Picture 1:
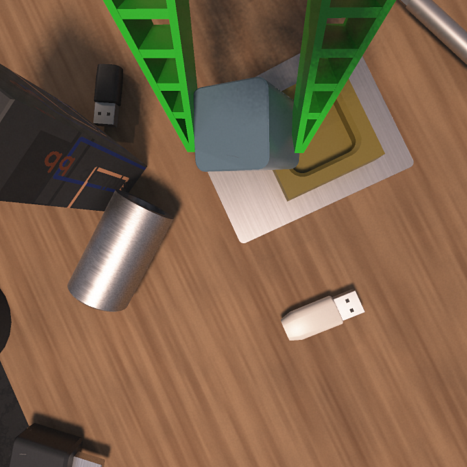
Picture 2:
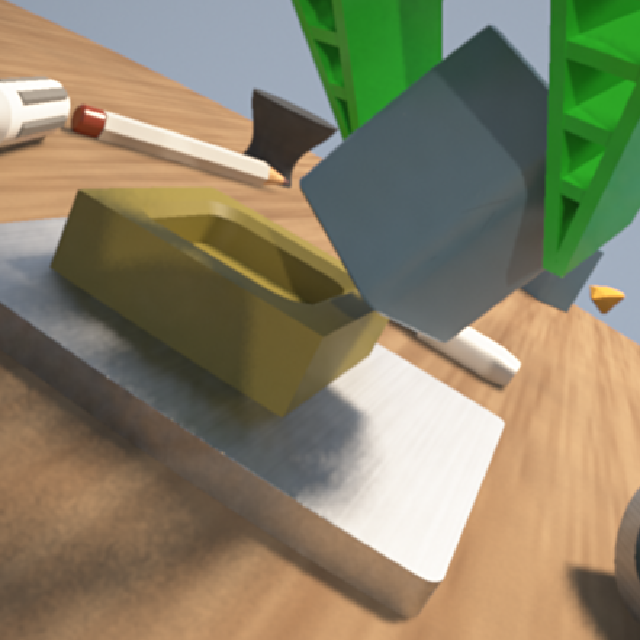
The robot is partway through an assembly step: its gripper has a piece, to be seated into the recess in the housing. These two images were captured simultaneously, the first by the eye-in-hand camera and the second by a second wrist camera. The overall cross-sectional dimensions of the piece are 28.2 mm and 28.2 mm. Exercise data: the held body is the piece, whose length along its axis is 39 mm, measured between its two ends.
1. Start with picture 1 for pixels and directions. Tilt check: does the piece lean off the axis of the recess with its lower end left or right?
right
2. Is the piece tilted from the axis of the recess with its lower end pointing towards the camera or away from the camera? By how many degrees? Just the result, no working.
14° away
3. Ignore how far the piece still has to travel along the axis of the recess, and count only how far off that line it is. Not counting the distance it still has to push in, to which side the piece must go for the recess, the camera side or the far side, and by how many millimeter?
To the far side, 9.1 mm.
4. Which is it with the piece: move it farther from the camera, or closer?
Move it farther from the camera, 9.1 mm.
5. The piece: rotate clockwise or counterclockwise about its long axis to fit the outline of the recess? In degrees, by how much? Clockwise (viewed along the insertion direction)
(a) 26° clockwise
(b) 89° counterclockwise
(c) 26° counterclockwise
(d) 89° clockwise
c
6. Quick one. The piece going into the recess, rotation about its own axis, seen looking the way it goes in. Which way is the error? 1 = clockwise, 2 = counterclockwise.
1
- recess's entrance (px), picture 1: (314,130)
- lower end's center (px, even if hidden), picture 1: (268,137)
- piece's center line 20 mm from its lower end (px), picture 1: (250,133)
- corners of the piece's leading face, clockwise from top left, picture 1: (239,109), (298,100), (298,167), (241,169)
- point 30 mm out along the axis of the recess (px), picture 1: (325,104)
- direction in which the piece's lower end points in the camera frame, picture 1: [0.44, -0.19, 0.88]
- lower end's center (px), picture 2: (373,264)
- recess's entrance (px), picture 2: (256,246)
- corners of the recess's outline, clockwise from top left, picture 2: (140,208), (225,204), (357,281), (297,302)
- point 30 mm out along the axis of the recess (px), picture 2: (335,91)
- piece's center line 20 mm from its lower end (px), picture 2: (470,186)
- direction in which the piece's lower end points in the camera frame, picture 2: [-0.78, 0.56, 0.28]
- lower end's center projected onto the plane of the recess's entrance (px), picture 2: (349,309)
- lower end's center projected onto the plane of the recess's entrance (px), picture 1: (268,142)
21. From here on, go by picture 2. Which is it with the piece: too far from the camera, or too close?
Too close to the camera, 10.1 mm.
